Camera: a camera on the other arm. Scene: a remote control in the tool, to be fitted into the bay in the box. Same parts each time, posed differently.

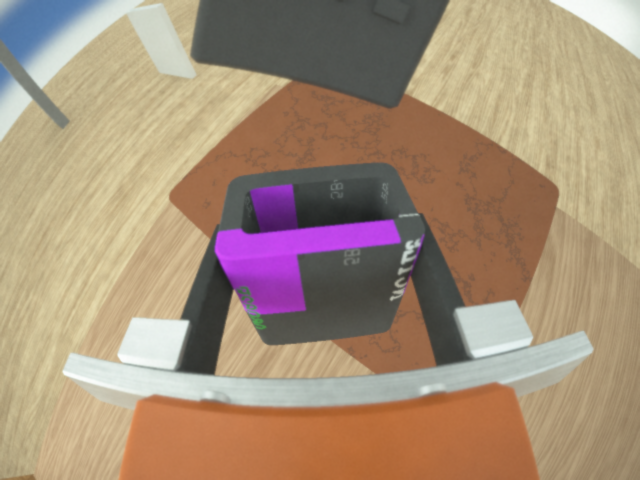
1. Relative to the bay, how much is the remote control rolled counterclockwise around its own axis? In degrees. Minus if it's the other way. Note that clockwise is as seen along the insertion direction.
-1

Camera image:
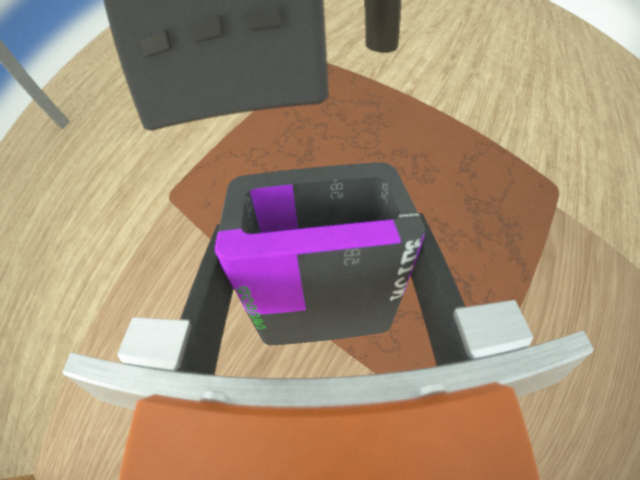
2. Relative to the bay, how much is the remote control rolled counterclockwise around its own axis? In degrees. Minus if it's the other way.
-3
